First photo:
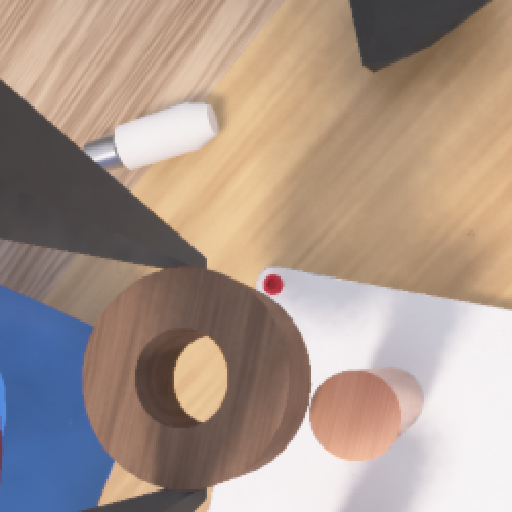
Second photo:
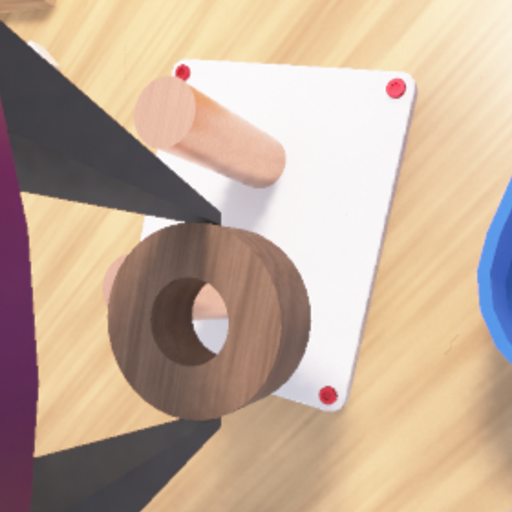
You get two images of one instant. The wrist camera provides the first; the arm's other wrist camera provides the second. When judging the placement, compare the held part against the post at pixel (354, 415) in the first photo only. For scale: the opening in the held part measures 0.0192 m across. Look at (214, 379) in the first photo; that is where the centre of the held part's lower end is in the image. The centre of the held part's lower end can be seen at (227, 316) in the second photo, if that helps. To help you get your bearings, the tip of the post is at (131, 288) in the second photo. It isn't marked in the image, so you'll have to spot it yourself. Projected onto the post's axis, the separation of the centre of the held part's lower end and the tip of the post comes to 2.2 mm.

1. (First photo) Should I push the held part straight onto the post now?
No. Tilt the held part's rear end 2° toward the bottom of the picture, pivoting on its leading end. Move the held part 2.95 cm to the right and 0.71 cm toward the bottom of the picture. Then guide it straight on.
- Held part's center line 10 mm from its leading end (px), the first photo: (197, 378)
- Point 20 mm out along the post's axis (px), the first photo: (336, 423)
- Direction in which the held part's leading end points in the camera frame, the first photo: [0.36, 0.04, 0.93]
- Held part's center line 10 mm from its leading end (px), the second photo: (208, 319)
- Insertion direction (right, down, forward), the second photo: [0.45, 0.00, 0.89]
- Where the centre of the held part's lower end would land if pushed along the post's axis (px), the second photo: (231, 316)
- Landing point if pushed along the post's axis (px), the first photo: (218, 379)
